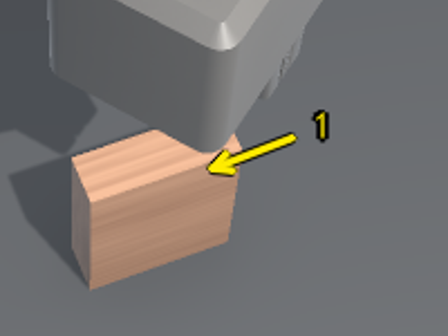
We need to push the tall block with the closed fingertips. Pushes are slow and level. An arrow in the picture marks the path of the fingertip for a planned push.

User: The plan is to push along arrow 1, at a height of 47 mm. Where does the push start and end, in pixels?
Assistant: From (292, 138) to (212, 168)

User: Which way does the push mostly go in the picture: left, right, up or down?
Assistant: left

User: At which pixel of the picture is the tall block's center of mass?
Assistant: (153, 201)

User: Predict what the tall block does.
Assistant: It slides along with almost no turn.
